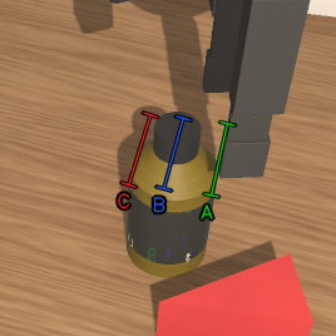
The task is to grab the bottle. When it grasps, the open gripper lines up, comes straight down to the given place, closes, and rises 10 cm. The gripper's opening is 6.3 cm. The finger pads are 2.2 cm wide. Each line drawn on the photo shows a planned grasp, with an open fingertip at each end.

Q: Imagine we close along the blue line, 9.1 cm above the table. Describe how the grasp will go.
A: It's held firmly, and lifts cleanly.
